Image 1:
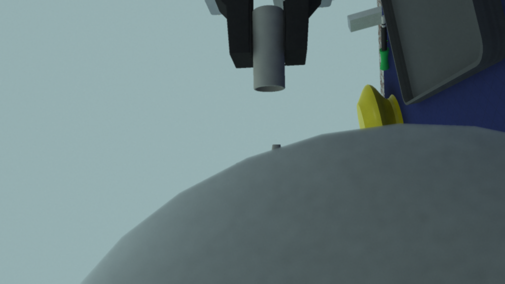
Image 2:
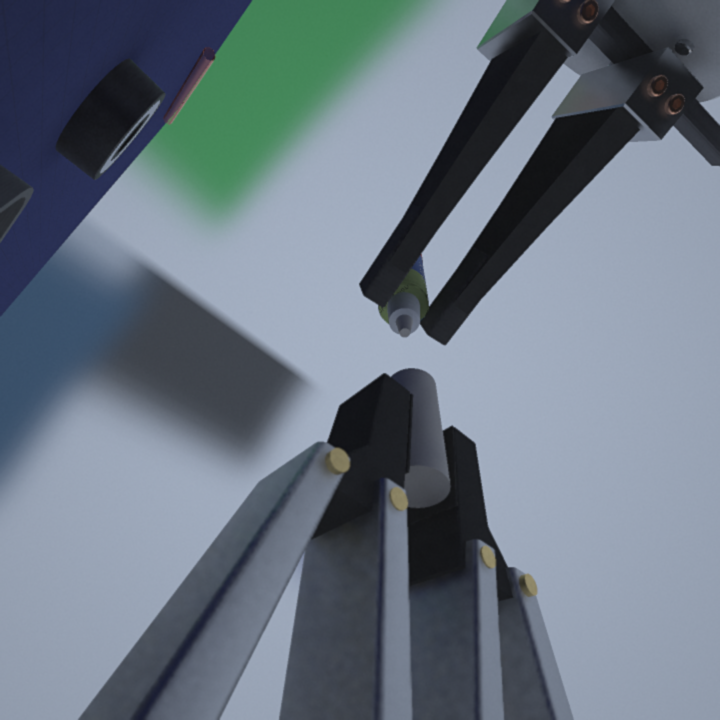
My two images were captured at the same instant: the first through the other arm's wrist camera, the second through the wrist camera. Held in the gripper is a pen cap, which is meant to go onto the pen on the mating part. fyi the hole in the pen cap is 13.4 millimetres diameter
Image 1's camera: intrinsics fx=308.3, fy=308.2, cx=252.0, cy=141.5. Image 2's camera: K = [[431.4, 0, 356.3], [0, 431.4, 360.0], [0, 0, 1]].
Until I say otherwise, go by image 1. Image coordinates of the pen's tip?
x=276, y=144
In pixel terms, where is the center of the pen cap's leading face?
x=269, y=89
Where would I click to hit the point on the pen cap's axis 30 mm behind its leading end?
x=268, y=28
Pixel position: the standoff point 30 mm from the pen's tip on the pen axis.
x=275, y=82
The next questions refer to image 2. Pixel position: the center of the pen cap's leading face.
x=410, y=387
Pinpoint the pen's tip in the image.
x=404, y=333
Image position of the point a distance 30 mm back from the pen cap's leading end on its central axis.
x=415, y=462
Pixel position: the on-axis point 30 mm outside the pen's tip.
x=407, y=385
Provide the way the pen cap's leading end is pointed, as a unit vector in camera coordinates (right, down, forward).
[0.06, -0.58, 0.82]
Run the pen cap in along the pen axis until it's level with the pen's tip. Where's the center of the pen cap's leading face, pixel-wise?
x=407, y=340
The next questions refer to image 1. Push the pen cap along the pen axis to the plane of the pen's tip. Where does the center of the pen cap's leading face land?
x=270, y=144
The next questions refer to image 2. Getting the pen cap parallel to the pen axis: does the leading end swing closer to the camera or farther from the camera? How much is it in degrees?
0°
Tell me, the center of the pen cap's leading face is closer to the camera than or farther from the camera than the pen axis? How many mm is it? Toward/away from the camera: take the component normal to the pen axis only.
farther, 3 mm
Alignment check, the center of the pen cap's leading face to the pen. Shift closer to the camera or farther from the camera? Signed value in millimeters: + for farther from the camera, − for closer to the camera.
-3
